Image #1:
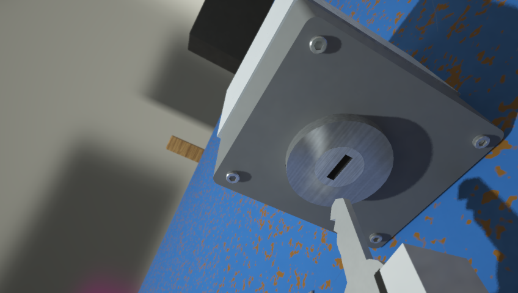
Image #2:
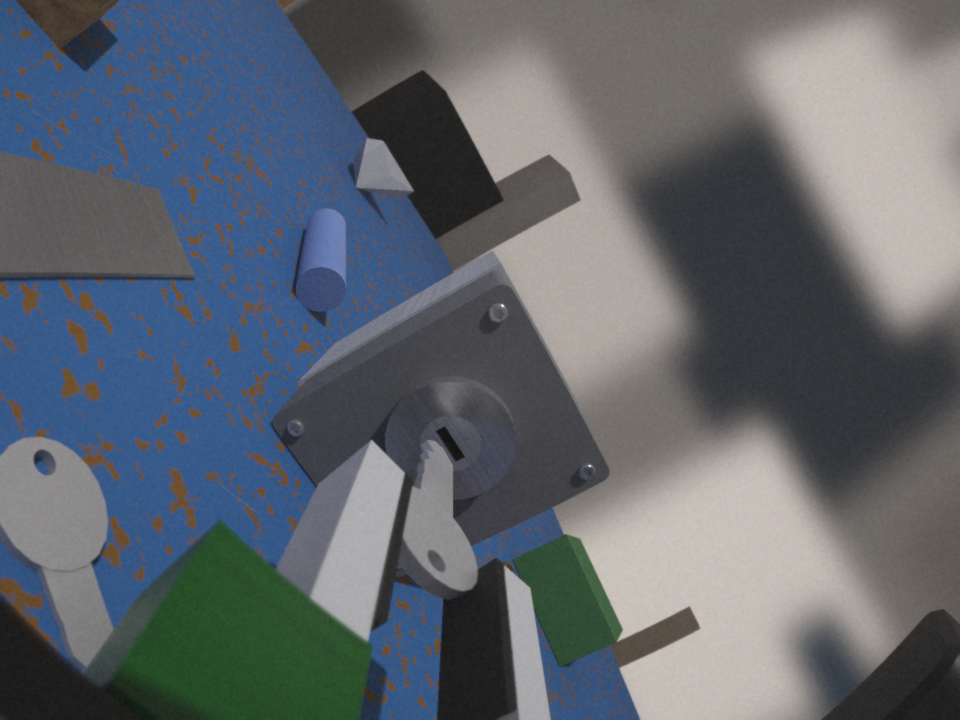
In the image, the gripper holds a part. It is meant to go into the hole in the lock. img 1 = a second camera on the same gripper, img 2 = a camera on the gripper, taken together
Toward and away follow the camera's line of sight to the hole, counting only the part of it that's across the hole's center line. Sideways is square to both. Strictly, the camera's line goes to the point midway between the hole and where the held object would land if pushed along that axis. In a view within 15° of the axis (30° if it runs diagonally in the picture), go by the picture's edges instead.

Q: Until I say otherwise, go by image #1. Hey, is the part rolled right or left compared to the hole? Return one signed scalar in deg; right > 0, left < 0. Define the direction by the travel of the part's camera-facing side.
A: -11

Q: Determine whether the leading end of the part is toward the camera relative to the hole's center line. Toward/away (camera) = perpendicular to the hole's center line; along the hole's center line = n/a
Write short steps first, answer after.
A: Image #1: tip at [336, 203], hole at [339, 167]
Image #2: tip at [436, 447], hole at [450, 444]
Let g be the gap along the axis, d the offset away from image #1's camera, and s the offset to the right in image #1
s ≈ -3.8 mm
In image #1 it looks 9.1 mm out along the axis: 0.62 g + 0.78 d + 0.02 s = 9.1
In image #2 it looks -3.0 mm across the axis (right is positive): -1.0 d - 0.1 s = -3.0
Solving: g = 10.5 mm, d = 3.4 mm
=> no

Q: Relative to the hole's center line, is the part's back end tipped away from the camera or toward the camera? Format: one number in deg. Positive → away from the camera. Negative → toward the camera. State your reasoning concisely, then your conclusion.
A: If it were straight, the part would be seen about 44° from end-on
It's seen about 43° from end-on
Its back end leans 44 - 43 = 1° toward the camera, so its tip points away from the camera
=> -1

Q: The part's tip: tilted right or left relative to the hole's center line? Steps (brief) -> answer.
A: Tip at [336, 203]
20 mm back along its center line: [356, 262]
If it were straight, that would be at [354, 264]
The difference has a component of 2.7 px right
At about 4.55 px/mm, that's 2.7 / 4.55 = 0.6 mm
Its back end leans asin(0.6 / 20) = 2° that way, so its tip points left
=> left
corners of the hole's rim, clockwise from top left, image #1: [345, 154], [352, 158], [333, 180], [326, 176]
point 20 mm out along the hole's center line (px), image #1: [356, 216]
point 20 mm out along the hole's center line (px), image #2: [447, 487]
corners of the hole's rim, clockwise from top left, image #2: [435, 431], [444, 426], [465, 457], [455, 461]
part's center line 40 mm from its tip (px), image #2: [429, 573]
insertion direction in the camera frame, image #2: [-0.02, -0.28, 0.96]
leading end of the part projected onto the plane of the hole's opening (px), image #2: [438, 427]
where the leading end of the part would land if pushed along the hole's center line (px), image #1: [329, 179]

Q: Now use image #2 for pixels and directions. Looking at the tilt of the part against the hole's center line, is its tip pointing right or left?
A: left

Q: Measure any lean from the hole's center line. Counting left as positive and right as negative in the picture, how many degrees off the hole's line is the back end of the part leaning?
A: -2°
